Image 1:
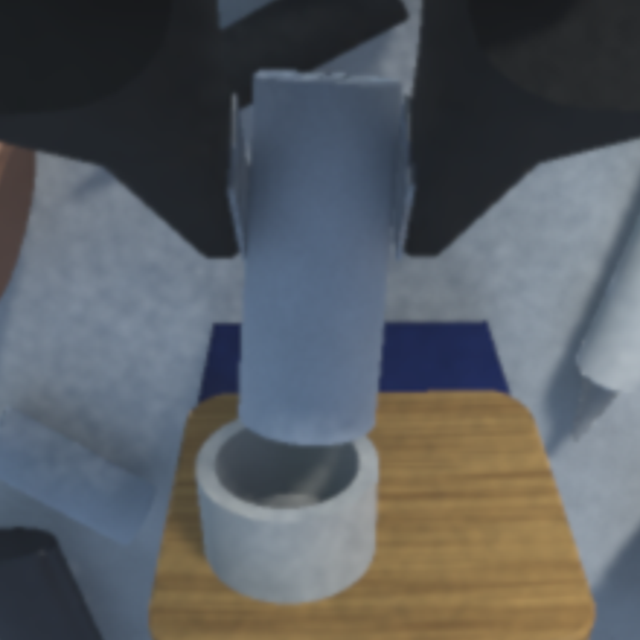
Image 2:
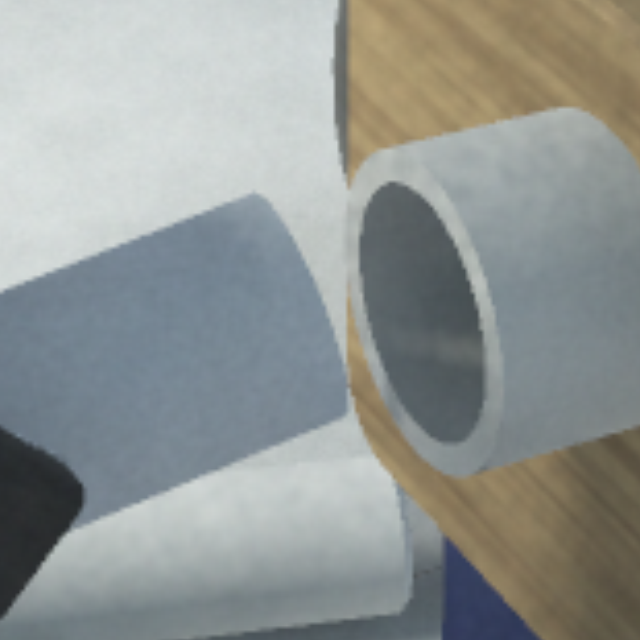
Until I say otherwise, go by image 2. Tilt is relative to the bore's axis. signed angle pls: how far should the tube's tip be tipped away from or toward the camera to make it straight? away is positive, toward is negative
+10°
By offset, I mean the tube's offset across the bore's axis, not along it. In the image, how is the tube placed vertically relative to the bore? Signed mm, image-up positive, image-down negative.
+3.2 mm
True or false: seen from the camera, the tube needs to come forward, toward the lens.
True
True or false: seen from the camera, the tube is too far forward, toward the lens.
False
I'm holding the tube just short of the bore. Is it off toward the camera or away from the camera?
It's off away from the camera.
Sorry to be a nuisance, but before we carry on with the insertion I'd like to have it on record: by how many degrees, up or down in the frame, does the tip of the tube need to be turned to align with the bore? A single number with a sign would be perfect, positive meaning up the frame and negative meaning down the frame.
-7°
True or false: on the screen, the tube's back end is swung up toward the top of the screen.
False
